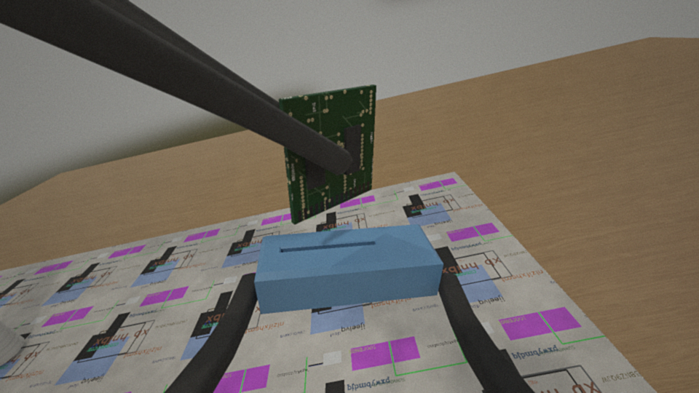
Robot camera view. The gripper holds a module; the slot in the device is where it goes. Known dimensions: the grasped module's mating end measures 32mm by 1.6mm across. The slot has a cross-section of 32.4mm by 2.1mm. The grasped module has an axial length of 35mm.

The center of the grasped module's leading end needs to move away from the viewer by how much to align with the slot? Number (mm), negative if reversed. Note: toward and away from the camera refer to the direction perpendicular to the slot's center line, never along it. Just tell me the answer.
-0.3

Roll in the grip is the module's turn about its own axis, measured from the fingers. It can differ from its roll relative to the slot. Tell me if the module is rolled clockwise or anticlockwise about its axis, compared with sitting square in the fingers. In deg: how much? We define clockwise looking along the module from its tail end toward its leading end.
23 degrees anticlockwise

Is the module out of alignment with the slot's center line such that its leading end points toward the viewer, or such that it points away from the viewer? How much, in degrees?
0 degrees

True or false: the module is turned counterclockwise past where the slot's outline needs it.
True

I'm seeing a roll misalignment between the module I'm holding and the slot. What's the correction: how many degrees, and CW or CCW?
35° CW
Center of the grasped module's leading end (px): (335, 205)
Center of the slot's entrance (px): (329, 245)
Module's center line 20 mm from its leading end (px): (334, 144)
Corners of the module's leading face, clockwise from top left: (291, 223), (368, 188), (371, 190), (294, 225)
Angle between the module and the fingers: 54 degrees
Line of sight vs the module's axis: 59 degrees
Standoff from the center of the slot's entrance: 15.9 mm
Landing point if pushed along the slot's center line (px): (336, 244)
